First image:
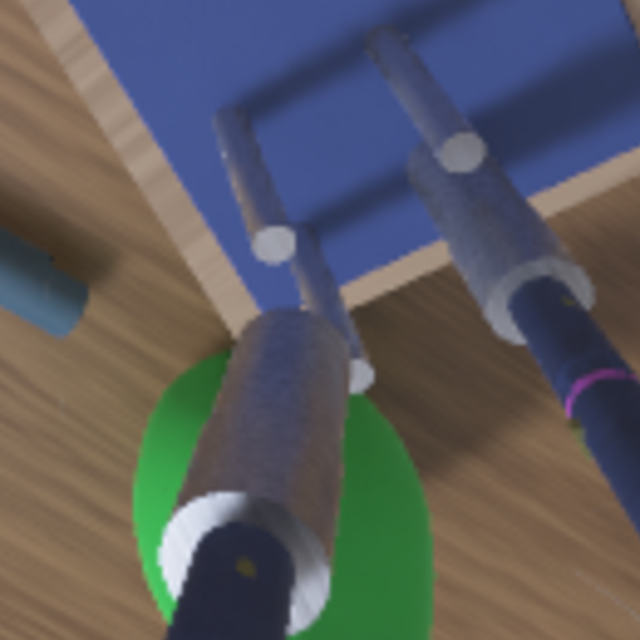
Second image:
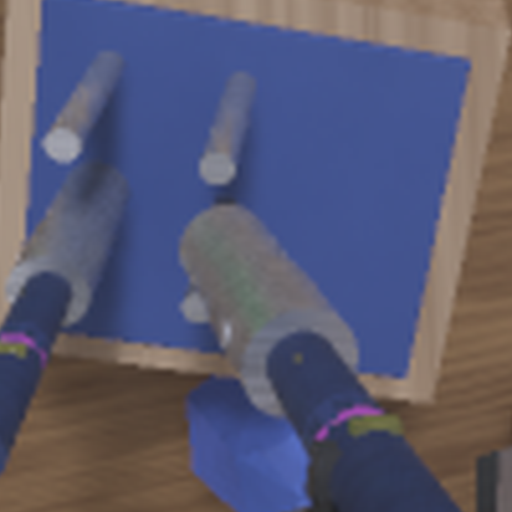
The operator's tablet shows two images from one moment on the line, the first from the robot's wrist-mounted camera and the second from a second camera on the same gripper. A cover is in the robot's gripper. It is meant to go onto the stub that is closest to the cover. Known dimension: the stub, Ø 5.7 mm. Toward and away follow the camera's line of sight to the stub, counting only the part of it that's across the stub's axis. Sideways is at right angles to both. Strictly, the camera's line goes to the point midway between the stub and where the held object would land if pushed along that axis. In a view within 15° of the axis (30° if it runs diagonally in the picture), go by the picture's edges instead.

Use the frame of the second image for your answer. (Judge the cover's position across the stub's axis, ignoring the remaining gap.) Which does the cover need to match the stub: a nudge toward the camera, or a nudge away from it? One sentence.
It needs a nudge away from the camera.
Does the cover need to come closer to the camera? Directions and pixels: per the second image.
No.
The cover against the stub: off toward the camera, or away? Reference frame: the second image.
toward the camera
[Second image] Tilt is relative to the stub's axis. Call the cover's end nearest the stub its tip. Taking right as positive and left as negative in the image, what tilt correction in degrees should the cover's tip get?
16°
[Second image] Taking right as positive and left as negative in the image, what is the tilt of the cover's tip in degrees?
-16°
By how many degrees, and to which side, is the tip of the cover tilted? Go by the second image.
16° to the left
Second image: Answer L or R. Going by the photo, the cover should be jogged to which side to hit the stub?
L
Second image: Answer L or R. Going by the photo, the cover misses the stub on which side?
R
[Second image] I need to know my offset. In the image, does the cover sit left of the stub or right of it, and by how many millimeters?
Right of it, 4.0 mm
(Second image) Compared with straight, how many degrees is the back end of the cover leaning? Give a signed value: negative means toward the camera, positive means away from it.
-12°
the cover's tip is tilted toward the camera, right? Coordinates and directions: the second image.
no
